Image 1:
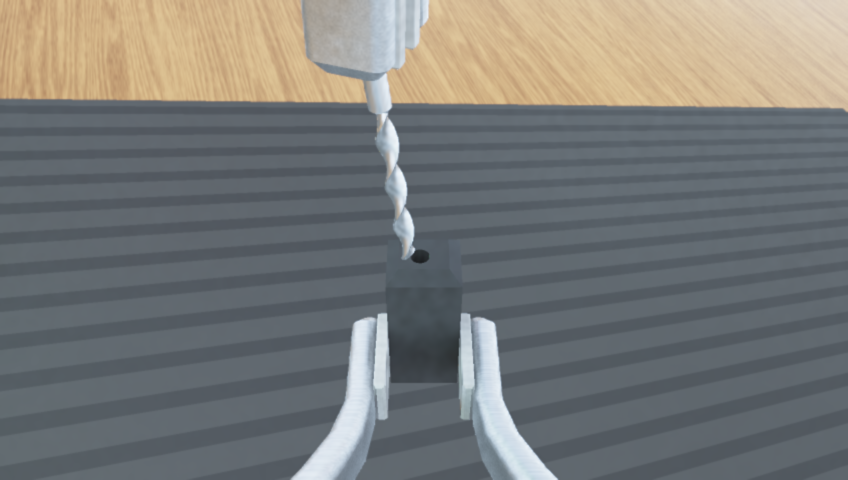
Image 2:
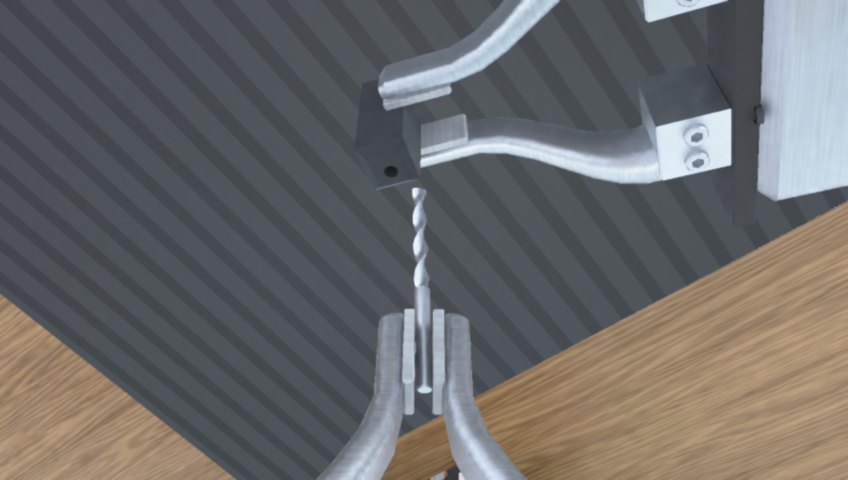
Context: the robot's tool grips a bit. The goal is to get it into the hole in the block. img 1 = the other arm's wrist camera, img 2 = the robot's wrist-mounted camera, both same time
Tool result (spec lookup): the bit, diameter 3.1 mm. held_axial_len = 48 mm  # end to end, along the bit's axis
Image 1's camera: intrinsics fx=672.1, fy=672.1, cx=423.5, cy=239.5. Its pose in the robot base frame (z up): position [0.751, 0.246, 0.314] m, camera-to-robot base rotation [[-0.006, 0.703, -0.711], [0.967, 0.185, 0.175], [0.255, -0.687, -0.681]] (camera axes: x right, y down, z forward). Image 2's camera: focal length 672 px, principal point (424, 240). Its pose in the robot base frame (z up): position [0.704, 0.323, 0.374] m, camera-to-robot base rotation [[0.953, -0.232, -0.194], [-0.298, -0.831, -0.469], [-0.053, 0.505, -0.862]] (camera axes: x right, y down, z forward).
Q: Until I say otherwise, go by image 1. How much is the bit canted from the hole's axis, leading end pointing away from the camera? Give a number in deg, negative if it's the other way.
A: -1

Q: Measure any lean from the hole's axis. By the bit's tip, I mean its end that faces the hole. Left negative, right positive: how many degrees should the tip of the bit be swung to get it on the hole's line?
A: -7°

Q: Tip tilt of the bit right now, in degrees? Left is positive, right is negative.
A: -7°

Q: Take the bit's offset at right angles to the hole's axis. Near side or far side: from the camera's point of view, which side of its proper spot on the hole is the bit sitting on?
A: Near side

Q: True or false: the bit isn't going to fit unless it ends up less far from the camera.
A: False

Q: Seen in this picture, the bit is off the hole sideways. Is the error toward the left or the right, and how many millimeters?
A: Toward the left, 1.9 mm
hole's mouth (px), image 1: (420, 256)
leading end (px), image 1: (408, 253)
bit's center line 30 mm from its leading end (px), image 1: (375, 84)
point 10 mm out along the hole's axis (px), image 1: (419, 212)
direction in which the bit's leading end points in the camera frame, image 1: [0.12, 0.73, 0.67]
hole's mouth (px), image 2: (391, 171)
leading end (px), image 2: (419, 190)
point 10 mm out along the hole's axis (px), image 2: (389, 200)
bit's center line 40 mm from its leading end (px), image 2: (423, 350)
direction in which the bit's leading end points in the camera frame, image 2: [-0.03, -0.79, 0.62]
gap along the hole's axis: 6.7 mm
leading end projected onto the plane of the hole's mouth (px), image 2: (419, 171)
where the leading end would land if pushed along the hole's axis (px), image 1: (408, 282)

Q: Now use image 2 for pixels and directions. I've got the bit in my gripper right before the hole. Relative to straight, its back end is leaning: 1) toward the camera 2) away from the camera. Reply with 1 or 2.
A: 2

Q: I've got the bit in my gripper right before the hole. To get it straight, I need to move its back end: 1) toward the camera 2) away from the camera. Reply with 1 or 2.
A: 1
